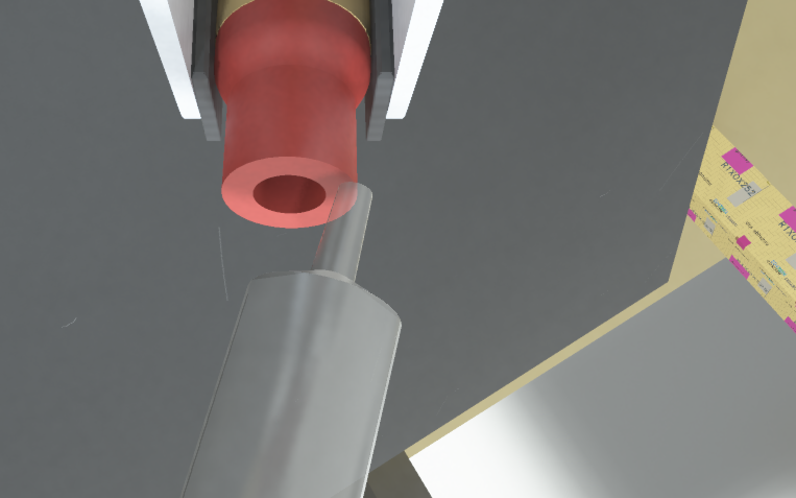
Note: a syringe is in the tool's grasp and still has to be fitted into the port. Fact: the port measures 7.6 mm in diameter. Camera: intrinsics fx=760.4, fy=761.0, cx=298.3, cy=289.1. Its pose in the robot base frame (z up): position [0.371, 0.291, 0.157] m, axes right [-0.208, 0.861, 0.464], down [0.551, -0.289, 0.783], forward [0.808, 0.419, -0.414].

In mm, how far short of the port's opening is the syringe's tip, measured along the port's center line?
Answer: 1 mm
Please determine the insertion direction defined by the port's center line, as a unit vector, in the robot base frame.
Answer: [-0.17, 0.45, -0.88]
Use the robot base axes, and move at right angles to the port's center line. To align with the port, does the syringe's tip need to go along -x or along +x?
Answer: +x
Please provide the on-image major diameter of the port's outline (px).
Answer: 73 px
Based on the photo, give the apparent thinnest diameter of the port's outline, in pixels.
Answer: 38 px
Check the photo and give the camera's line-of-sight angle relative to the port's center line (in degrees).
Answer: 59°
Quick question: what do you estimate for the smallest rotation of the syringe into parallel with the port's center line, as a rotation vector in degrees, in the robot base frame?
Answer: [-13, -4, 1]
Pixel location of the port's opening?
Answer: (289, 195)
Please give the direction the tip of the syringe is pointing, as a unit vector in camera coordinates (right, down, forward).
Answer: [0.26, -0.88, 0.39]
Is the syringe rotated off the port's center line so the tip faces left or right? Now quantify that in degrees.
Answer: right, 14°
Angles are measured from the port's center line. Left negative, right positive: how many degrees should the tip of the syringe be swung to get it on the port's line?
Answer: -14°
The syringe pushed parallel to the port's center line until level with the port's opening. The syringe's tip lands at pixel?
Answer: (355, 179)
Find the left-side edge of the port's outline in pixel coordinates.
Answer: (252, 195)
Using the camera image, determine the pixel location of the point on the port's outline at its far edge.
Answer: (290, 213)
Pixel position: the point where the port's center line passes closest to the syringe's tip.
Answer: (289, 207)
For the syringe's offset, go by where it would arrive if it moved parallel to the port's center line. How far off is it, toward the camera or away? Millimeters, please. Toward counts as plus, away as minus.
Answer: +3 mm
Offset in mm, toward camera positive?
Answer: 3 mm
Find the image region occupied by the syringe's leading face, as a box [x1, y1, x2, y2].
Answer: [338, 181, 372, 201]
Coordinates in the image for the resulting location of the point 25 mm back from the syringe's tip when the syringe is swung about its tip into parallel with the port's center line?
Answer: (360, 445)
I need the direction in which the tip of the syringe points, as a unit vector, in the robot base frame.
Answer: [-0.22, 0.64, -0.74]
